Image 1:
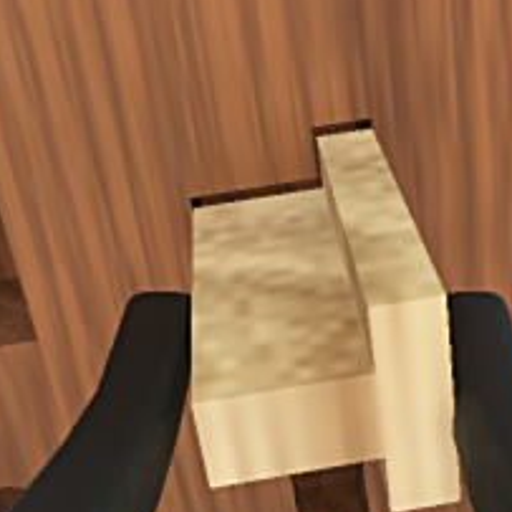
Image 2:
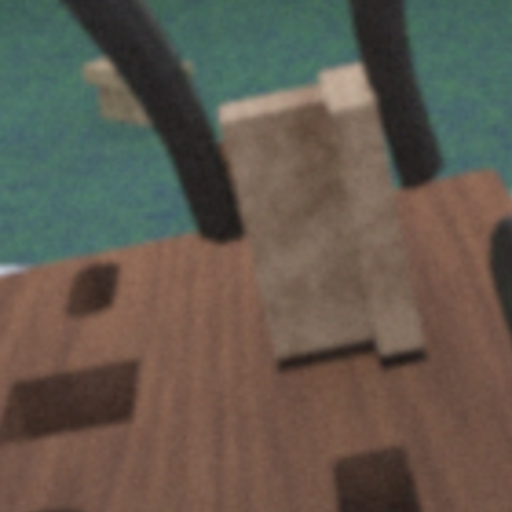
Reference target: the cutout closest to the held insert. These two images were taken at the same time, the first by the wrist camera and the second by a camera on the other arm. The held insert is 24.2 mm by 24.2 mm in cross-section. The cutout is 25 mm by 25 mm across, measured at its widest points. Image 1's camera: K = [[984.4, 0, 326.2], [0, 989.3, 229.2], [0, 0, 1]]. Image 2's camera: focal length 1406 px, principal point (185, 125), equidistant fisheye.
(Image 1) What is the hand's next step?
It's lined up and straight, so guide it straight in.
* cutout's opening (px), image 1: (288, 219)
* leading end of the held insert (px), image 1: (290, 228)
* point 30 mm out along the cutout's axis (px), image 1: (312, 340)
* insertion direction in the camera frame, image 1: [-0.12, -0.44, 0.89]
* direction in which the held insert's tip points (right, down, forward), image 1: [-0.12, -0.44, 0.89]
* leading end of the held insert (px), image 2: (344, 331)
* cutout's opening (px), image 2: (347, 344)
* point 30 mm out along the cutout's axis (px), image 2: (312, 182)
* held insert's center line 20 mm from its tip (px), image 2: (321, 223)
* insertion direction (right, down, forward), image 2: [0.23, 0.94, 0.27]
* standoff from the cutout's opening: 3 mm
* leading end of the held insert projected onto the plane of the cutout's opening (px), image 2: (347, 344)
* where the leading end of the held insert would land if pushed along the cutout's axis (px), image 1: (288, 219)

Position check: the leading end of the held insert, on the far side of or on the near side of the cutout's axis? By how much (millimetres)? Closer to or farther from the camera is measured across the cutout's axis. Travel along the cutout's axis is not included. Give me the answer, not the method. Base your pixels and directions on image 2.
0 mm
